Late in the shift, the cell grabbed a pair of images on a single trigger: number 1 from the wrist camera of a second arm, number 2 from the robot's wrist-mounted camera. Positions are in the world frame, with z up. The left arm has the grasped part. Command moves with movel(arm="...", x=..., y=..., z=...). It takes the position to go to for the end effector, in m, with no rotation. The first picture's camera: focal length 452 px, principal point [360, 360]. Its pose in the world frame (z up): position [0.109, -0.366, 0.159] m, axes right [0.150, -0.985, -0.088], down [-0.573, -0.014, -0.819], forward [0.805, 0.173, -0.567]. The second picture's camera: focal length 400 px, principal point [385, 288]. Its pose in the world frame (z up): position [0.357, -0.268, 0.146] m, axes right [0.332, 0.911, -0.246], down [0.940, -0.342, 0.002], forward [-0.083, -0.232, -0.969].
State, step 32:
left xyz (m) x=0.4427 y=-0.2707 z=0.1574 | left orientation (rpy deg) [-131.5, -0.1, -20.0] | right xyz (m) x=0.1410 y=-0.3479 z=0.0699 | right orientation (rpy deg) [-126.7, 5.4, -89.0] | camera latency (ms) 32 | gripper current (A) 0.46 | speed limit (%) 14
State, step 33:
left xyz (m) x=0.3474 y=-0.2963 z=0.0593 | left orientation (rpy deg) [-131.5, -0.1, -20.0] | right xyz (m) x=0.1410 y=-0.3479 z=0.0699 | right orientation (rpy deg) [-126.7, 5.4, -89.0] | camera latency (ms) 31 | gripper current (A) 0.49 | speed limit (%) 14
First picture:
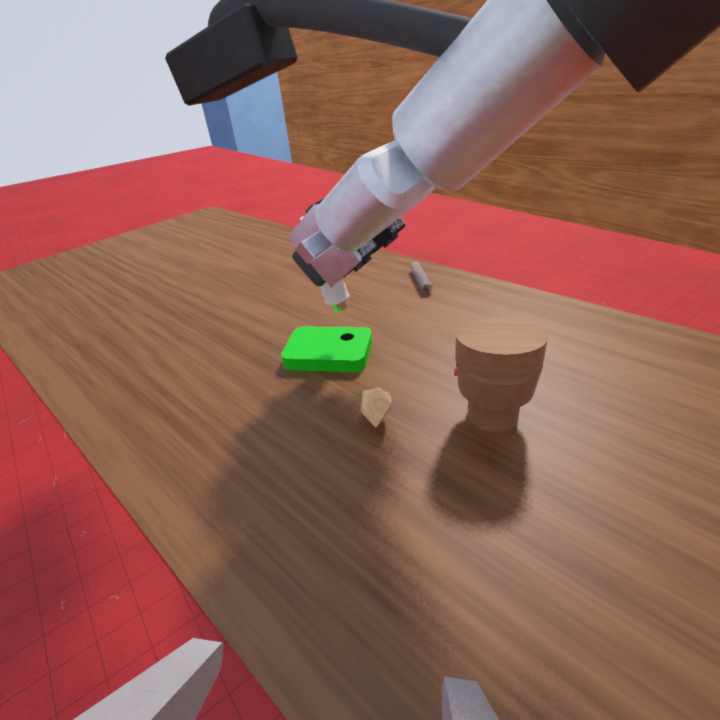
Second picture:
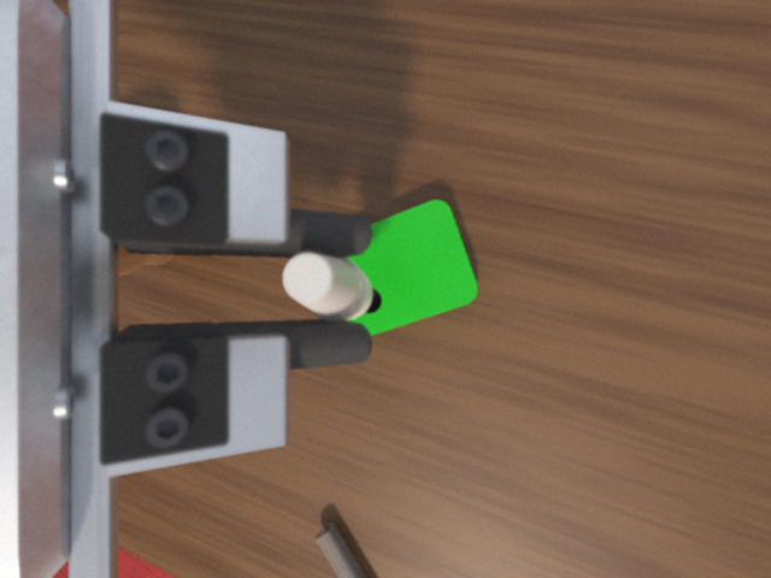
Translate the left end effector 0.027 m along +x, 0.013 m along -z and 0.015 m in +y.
movel(arm="left", x=0.3744, y=-0.2813, z=0.0463)

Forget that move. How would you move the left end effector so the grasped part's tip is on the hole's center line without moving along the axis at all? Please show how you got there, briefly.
Now at x=0.3474 y=-0.2963 z=0.0593
Move by x=0.0023 y=-0.0011 z=0.0000
x: 0.3474 + 0.0023 = 0.3497
y: -0.2963 - 0.0011 = -0.2974
z: 0.0593 + 0.0000 = 0.0593
Answer: movel(arm="left", x=0.3497, y=-0.2974, z=0.0593)

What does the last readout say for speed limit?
14%
